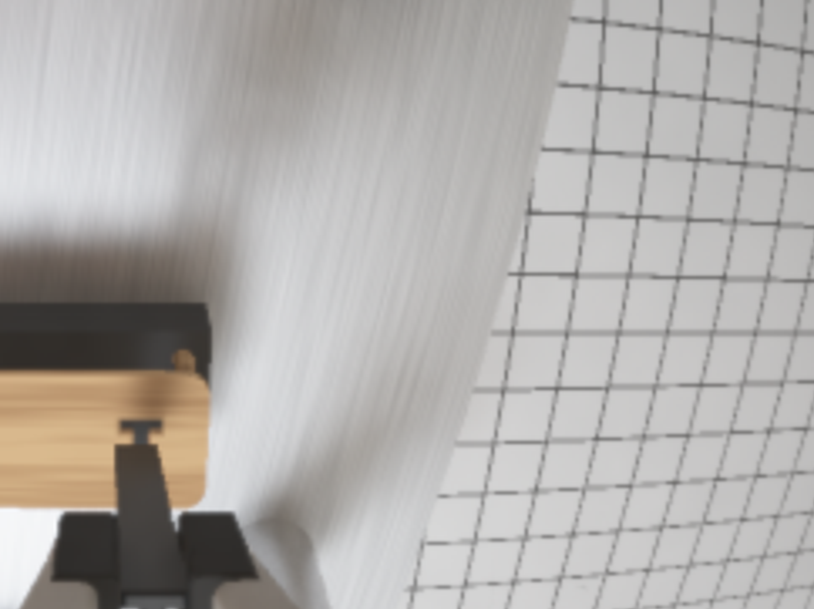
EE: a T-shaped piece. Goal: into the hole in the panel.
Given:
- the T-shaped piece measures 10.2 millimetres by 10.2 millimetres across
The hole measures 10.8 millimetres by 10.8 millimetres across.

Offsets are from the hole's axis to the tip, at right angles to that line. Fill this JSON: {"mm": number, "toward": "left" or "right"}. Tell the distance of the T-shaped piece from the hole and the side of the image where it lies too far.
{"mm": 1.4, "toward": "left"}
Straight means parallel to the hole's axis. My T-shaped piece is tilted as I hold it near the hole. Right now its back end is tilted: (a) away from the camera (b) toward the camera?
b
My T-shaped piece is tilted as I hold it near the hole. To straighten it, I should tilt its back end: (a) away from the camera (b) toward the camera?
a
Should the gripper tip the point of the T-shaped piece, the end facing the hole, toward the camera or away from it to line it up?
Toward the camera
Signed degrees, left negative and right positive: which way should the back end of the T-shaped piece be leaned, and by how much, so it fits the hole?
-2°
